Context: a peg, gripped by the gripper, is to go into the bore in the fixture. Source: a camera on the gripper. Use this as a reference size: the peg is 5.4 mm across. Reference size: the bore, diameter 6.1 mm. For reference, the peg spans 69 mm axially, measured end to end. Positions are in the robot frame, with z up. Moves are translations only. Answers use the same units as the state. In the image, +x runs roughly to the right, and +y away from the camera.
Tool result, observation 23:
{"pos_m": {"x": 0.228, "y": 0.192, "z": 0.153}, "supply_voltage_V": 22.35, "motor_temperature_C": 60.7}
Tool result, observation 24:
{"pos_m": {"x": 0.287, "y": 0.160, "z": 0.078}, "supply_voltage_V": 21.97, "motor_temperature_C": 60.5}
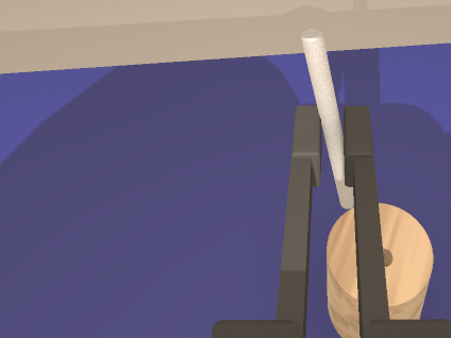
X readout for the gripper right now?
0.287 m
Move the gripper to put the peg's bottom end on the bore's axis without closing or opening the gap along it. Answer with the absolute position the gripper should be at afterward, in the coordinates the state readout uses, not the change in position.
{"x": 0.299, "y": 0.147, "z": 0.078}
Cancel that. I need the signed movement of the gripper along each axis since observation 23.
{"x": 0.059, "y": -0.032, "z": -0.075}
